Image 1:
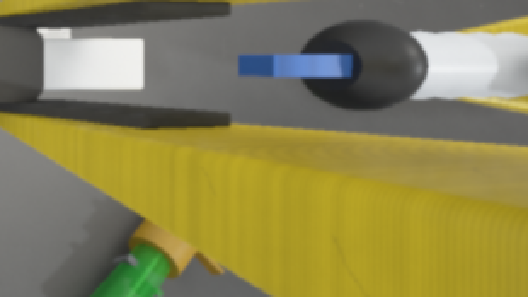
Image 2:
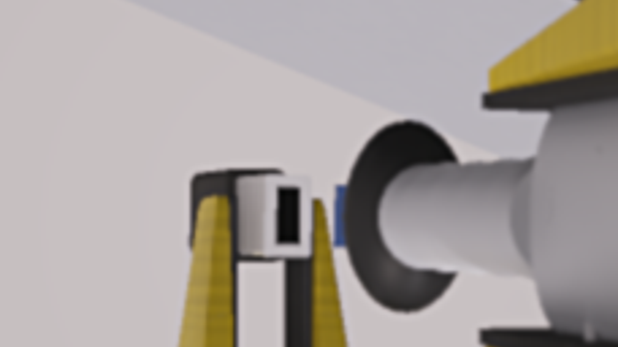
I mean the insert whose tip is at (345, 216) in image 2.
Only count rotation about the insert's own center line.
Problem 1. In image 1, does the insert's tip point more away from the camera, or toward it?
toward
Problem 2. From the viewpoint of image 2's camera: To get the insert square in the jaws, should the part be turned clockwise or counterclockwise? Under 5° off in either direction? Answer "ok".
ok
